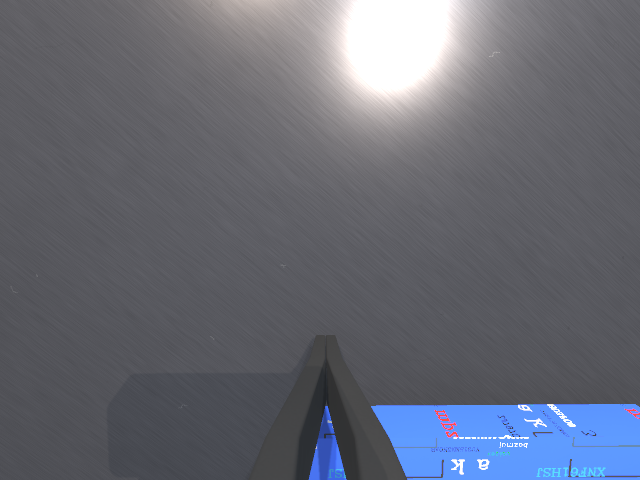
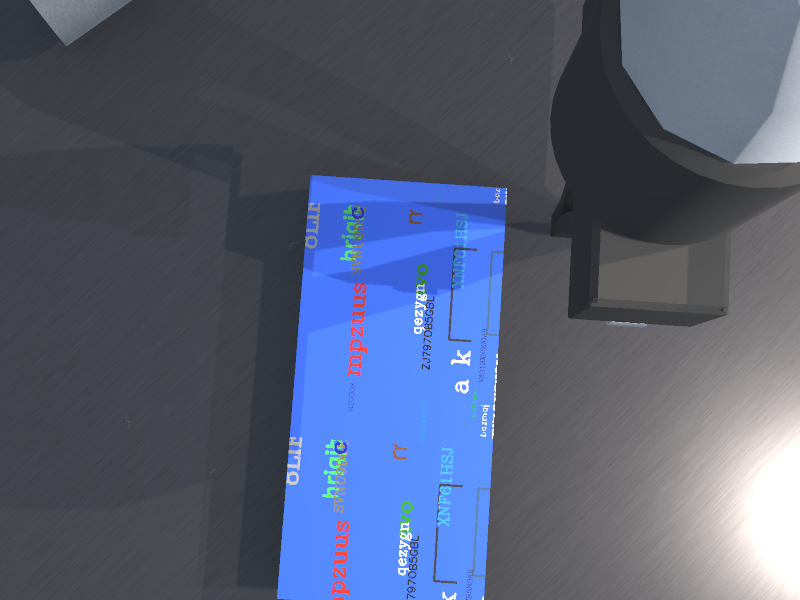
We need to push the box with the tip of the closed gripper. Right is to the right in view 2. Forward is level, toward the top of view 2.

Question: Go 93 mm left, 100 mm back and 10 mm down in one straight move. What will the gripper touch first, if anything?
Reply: The box
